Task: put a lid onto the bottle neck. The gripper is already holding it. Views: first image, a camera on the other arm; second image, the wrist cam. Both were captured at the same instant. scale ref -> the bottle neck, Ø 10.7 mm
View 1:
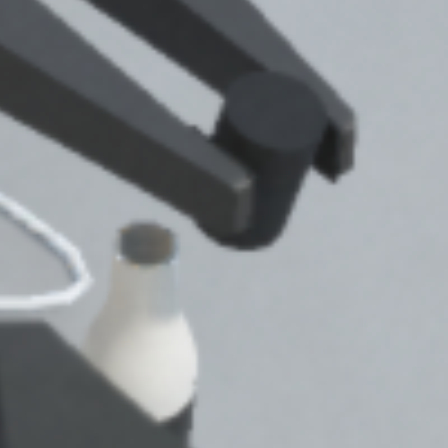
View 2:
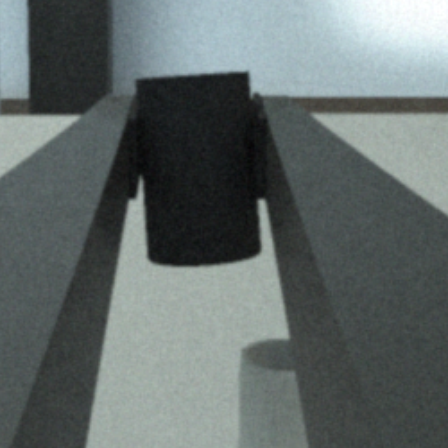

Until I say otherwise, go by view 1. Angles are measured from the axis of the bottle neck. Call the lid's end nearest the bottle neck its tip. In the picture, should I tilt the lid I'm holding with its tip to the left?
No
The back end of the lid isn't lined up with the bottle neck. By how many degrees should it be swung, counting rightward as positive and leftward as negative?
-9°
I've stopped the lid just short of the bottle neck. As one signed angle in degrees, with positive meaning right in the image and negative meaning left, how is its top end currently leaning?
9°
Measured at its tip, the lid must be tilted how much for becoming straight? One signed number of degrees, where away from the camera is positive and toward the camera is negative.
-4°
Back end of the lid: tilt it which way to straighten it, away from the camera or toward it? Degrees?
Away from the camera, 4°
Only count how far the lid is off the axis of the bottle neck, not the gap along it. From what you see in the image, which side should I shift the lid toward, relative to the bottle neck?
The left
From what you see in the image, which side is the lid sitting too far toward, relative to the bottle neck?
The right
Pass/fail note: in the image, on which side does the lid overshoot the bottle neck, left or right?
Right
